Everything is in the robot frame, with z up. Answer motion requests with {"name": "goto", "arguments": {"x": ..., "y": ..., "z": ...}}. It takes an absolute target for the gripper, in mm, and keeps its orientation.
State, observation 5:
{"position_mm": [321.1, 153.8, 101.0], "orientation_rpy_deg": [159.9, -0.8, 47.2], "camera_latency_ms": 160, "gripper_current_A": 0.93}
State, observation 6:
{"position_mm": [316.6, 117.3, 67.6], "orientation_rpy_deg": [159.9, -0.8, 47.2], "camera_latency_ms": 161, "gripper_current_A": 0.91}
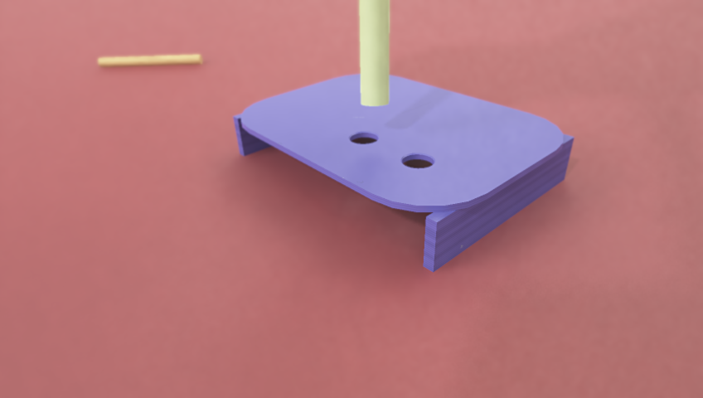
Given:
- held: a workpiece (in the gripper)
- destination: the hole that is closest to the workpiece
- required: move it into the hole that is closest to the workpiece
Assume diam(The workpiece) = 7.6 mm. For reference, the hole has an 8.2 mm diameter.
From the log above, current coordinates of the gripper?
[316.6, 117.3, 67.6]
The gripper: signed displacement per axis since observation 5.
[-4.5, -36.5, -33.4]
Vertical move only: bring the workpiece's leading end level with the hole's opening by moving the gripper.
{"name": "goto", "arguments": {"x": 316.6, "y": 117.3, "z": 57.0}}
